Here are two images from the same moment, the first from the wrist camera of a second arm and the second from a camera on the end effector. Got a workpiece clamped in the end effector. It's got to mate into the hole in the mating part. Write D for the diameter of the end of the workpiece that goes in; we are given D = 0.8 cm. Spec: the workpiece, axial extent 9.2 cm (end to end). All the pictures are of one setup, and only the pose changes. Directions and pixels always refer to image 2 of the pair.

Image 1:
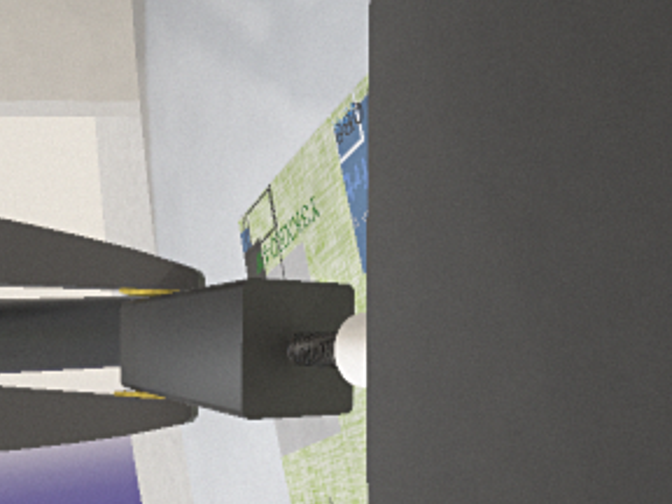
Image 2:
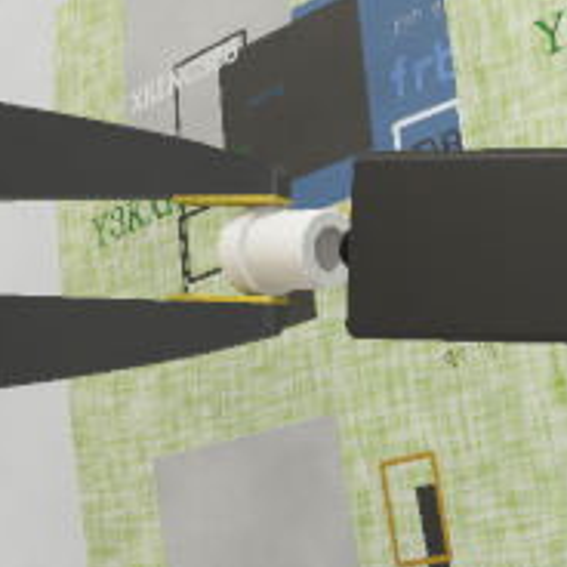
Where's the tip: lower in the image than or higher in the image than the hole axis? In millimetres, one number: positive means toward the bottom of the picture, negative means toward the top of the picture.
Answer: -0.1
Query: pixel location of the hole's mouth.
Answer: (331, 249)
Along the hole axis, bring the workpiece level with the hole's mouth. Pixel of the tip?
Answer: (331, 249)

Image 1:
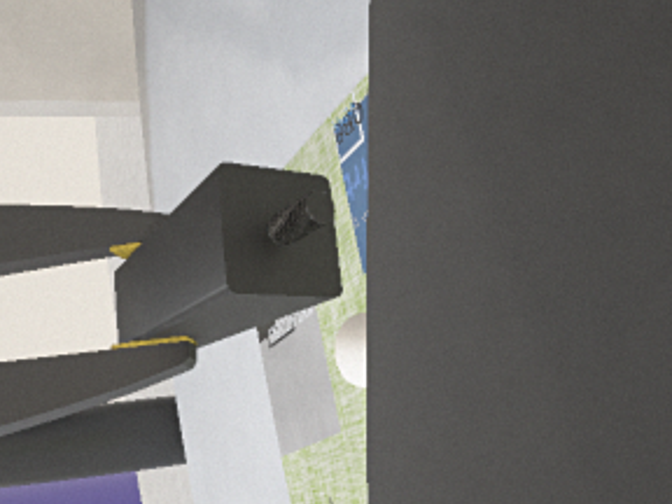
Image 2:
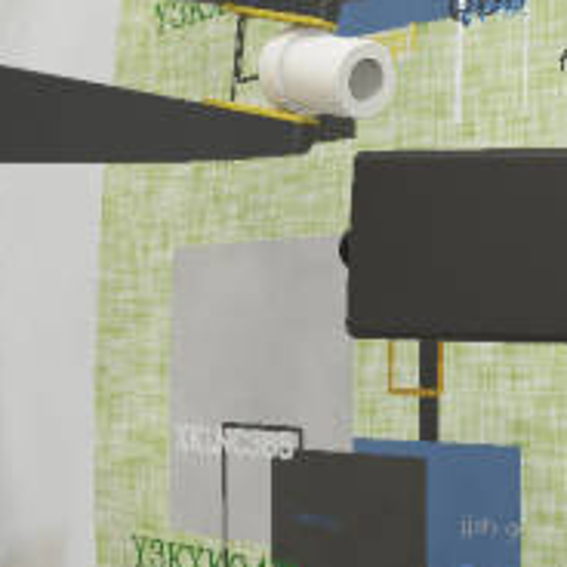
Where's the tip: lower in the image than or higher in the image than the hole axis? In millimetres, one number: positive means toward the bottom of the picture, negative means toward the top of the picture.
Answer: 30.9
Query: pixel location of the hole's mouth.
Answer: (366, 80)
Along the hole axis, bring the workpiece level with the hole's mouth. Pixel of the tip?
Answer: (321, 237)

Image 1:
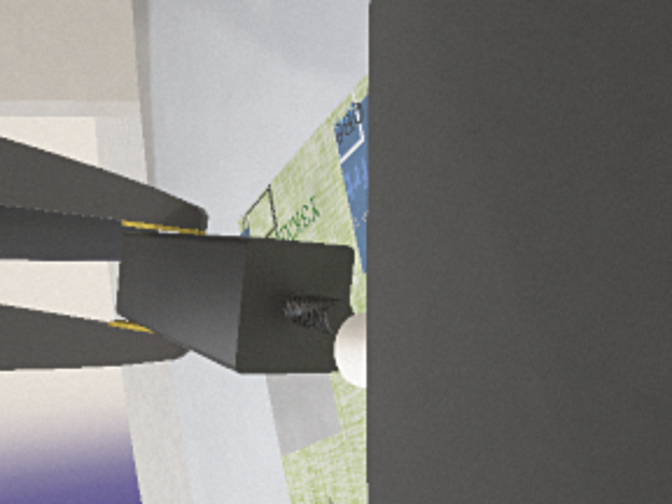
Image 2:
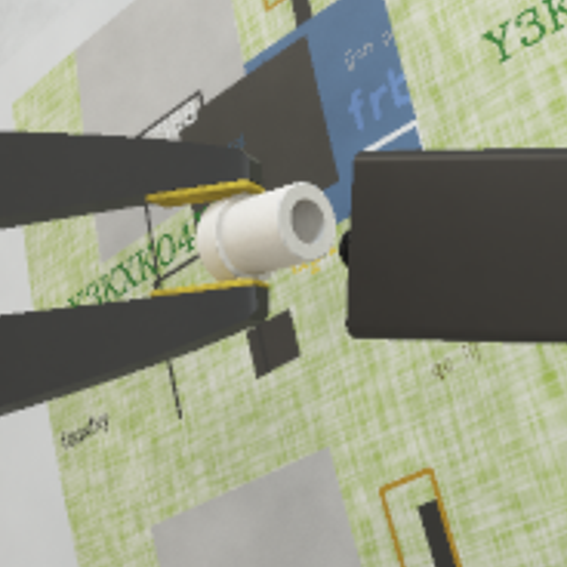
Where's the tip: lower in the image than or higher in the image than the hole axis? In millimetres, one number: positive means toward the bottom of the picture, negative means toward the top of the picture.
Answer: 7.0
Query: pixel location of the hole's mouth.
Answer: (308, 221)
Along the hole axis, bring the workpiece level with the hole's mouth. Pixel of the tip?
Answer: (317, 257)

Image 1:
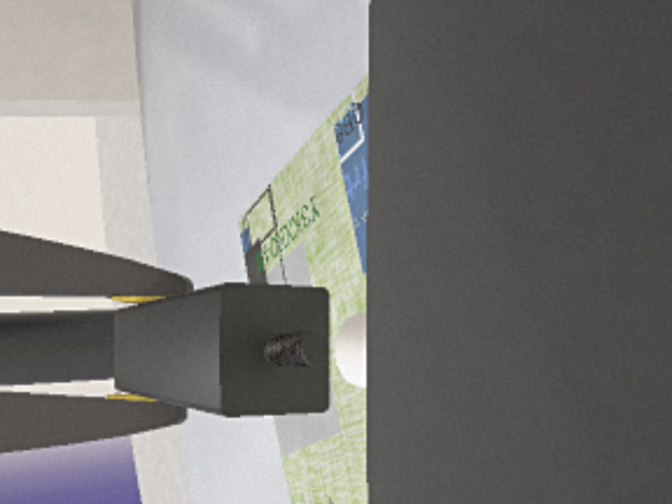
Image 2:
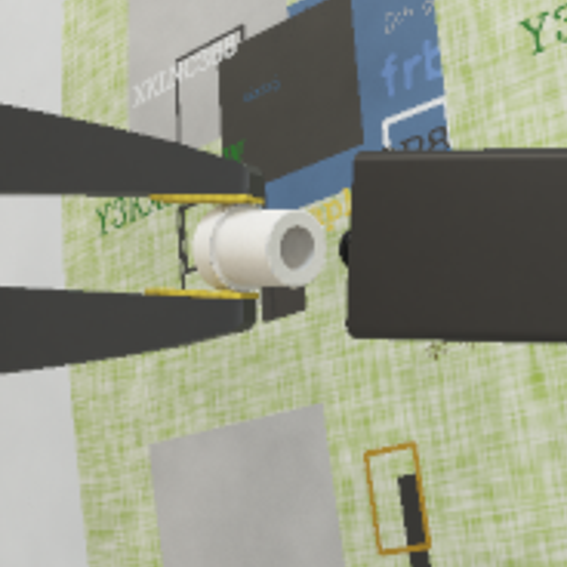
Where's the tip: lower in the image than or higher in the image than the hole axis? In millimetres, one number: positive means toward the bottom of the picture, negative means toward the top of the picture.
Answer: 0.0
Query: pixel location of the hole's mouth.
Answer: (297, 248)
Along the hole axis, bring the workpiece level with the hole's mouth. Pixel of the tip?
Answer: (297, 248)
